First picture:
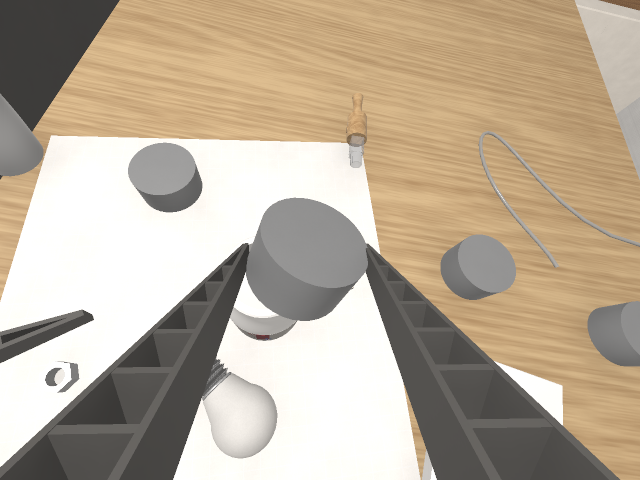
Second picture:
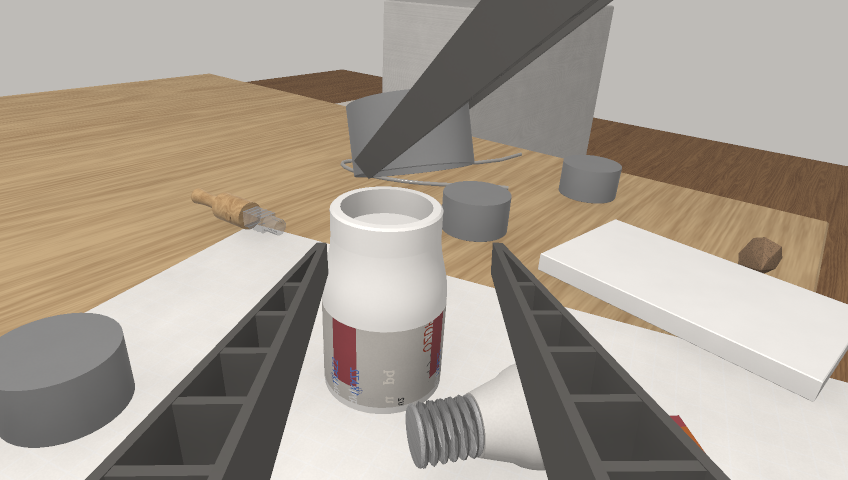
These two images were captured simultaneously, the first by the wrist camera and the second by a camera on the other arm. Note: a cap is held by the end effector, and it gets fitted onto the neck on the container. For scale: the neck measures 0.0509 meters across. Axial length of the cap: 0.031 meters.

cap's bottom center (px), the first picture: [296, 274]
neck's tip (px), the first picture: [264, 273]
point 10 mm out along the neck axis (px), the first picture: [264, 268]
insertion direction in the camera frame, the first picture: [-0.13, 0.38, 0.91]
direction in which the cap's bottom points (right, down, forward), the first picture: [-0.37, 0.63, 0.68]
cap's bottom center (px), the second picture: [414, 170]
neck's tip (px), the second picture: [387, 205]
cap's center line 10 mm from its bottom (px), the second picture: [412, 148]
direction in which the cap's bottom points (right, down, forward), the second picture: [0.11, 0.99, 0.07]
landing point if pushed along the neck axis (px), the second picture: [413, 196]
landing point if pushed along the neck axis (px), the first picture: [294, 280]
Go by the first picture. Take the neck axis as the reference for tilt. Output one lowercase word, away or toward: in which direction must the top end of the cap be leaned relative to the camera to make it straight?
toward
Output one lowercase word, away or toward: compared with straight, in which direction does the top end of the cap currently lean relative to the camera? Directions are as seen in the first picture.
away
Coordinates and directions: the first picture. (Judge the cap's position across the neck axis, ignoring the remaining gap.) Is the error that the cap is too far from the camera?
No
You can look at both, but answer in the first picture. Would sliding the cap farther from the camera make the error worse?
No
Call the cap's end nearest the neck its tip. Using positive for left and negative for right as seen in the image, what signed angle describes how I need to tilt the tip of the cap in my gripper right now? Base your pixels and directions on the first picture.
-13°
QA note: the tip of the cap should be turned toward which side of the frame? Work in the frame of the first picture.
Right
